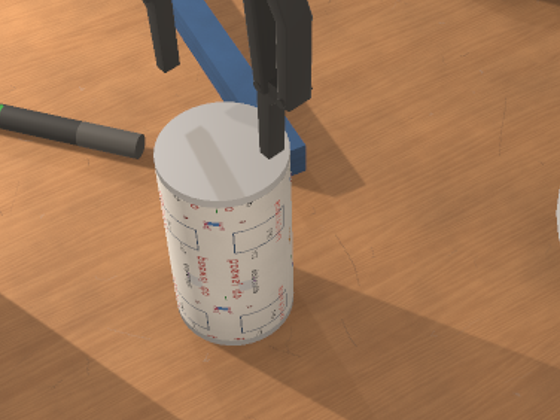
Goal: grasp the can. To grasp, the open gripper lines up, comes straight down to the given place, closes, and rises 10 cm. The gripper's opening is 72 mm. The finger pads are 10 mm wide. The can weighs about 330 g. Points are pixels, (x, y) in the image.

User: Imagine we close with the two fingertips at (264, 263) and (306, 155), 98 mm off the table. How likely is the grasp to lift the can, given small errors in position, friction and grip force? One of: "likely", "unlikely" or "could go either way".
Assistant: unlikely
